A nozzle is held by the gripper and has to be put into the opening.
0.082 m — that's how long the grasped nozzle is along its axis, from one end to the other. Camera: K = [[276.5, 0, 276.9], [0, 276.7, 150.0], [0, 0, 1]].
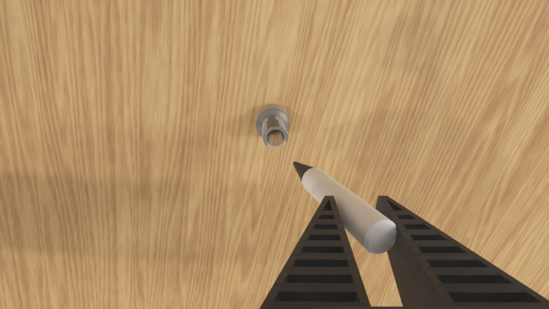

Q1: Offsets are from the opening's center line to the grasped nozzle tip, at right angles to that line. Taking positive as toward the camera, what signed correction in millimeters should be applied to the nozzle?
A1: +5.8 mm

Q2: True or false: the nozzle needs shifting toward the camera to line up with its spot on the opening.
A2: True

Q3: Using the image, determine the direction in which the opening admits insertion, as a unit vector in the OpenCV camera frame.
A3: [-0.08, -0.38, 0.92]

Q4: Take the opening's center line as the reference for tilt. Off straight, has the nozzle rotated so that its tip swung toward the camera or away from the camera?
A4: Away from the camera

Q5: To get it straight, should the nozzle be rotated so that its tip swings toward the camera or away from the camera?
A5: Toward the camera

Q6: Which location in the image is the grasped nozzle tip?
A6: (294, 163)

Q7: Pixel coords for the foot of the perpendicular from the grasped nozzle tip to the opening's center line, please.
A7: (279, 158)

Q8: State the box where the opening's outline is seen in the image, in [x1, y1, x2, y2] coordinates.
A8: [266, 129, 284, 146]

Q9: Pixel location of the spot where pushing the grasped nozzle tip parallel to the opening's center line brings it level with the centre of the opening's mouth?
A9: (288, 142)

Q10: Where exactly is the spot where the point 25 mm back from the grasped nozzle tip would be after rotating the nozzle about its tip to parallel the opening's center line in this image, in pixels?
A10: (301, 183)

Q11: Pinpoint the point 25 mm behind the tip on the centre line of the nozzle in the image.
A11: (311, 177)

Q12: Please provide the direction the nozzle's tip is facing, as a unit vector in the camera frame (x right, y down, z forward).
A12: [-0.29, -0.25, 0.92]

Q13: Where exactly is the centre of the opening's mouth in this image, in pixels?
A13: (275, 138)

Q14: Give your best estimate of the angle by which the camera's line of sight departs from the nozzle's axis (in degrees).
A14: 27 degrees
